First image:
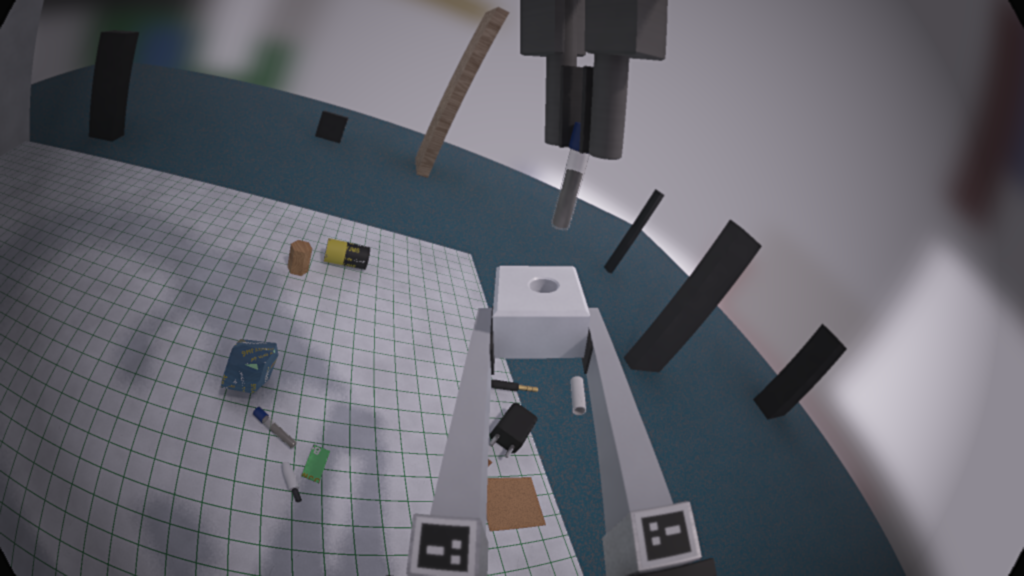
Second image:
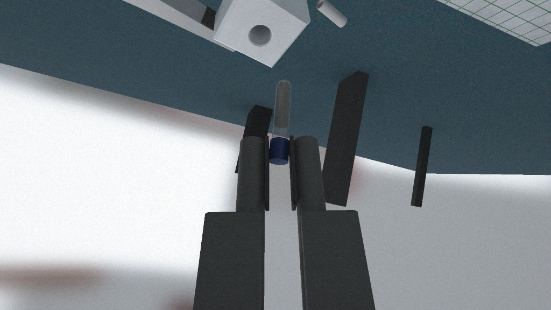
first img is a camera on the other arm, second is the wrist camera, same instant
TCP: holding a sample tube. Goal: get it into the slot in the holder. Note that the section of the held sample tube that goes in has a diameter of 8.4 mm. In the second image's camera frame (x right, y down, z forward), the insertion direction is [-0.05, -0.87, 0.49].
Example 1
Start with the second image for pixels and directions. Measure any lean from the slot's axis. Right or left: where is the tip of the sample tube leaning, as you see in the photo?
right
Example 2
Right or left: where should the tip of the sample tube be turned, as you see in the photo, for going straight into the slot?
left
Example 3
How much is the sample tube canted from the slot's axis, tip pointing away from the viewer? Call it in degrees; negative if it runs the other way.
-8.8
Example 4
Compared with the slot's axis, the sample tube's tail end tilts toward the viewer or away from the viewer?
away
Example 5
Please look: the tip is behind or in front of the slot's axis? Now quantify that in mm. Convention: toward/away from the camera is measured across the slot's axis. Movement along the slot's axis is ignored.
behind, 18.1 mm
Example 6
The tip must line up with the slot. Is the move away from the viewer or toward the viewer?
toward
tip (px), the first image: [559, 226]
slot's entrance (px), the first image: [543, 284]
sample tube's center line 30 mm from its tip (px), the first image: [577, 162]
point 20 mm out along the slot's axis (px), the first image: [545, 240]
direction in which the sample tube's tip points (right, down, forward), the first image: [-0.20, 0.83, 0.52]
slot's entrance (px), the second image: [260, 36]
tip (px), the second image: [284, 84]
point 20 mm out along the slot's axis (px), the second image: [261, 62]
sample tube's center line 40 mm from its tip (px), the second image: [279, 150]
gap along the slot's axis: 18.0 mm
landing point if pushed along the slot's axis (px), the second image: [282, 61]
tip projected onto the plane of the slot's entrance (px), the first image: [557, 263]
